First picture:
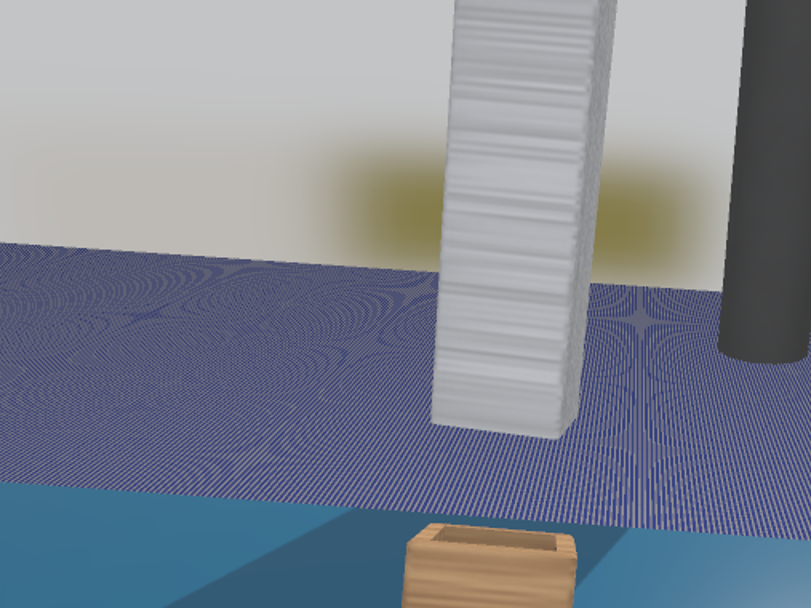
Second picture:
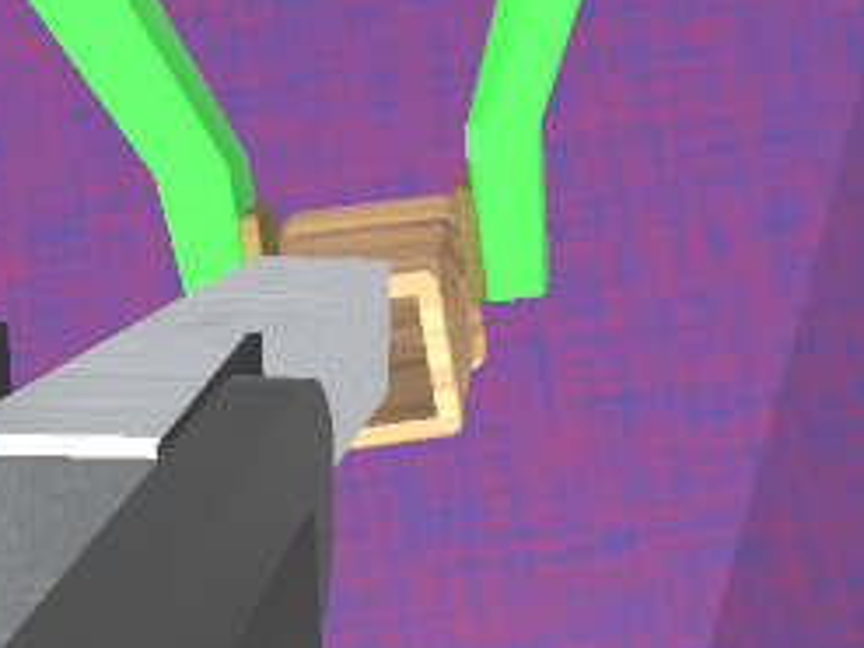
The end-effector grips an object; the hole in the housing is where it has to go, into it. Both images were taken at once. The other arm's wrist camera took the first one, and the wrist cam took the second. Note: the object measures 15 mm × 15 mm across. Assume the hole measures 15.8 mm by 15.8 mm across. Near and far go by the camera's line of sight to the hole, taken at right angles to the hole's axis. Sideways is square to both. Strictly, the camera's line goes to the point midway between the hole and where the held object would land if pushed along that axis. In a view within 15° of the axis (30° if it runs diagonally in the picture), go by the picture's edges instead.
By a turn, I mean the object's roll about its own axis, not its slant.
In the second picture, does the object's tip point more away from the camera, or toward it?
away
